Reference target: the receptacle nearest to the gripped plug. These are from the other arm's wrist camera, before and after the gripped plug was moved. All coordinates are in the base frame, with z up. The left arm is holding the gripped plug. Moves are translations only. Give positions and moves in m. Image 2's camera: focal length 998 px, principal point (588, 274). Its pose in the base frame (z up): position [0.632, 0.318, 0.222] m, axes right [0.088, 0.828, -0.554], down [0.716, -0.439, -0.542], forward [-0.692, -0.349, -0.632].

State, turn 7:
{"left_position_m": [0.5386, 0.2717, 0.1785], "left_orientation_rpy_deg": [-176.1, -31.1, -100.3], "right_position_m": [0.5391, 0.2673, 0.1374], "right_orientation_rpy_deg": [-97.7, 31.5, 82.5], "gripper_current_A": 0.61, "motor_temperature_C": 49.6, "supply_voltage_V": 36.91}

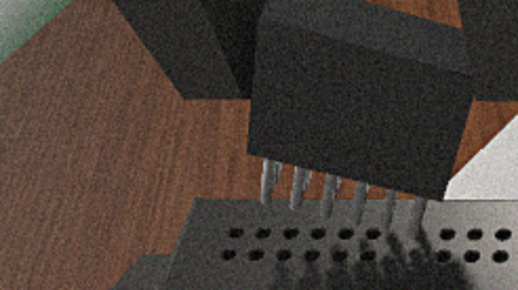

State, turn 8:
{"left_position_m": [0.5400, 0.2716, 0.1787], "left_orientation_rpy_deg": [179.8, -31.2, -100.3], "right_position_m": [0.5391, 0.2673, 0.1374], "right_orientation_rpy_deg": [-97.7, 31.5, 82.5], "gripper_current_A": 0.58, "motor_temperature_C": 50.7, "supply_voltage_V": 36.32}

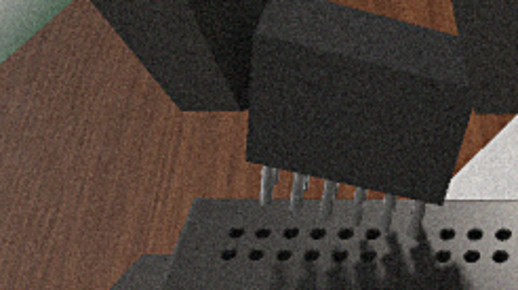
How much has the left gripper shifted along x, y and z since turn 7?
[0.0014, -0.0001, 0.0002]

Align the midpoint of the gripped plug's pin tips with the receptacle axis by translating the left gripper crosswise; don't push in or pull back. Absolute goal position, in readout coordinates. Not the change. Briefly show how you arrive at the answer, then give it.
Now at [0.5400, 0.2716, 0.1787]
Move by [0.0012, -0.0053, 0.0030]
x: 0.5400 + 0.0012 = 0.5412
y: 0.2716 - 0.0053 = 0.2663
z: 0.1787 + 0.0030 = 0.1817
Answer: [0.5412, 0.2663, 0.1817]

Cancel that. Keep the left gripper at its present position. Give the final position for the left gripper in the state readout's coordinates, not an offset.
[0.5400, 0.2716, 0.1787]

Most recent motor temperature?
50.7 C
